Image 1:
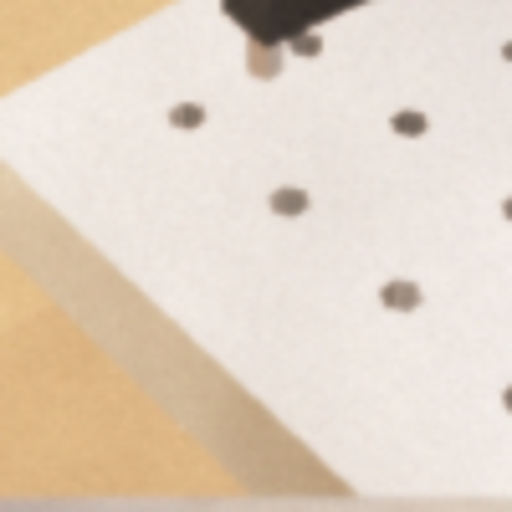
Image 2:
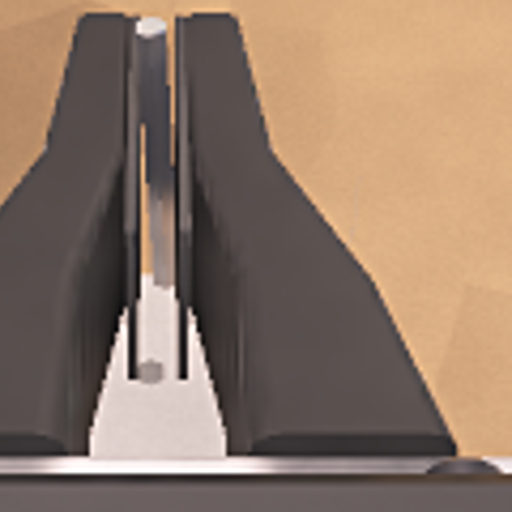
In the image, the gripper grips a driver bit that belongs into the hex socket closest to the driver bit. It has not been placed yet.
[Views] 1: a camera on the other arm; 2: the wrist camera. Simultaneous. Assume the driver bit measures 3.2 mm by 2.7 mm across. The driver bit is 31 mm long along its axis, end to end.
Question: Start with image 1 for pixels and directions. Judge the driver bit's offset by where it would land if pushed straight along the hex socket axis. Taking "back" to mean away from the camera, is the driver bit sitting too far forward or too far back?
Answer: too far back

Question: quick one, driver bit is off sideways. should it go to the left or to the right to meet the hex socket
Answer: to the right
